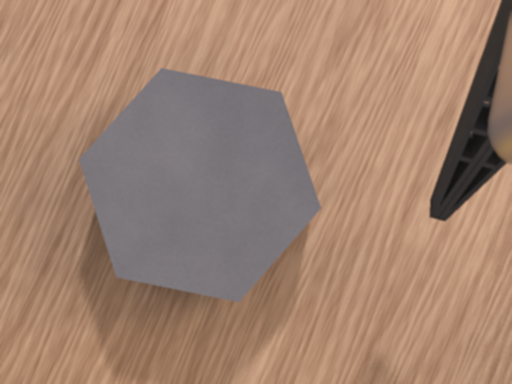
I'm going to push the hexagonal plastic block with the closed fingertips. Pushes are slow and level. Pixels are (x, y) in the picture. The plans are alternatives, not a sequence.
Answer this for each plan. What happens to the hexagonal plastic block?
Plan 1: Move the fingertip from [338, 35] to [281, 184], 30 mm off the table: It slides, and turns clockwise by about 20° (seen from above).
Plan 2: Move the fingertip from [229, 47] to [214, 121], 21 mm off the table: It slides along with almost no turn.
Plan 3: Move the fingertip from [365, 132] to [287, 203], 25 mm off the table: It slides, and turns clockwise by about 10° (seen from above).
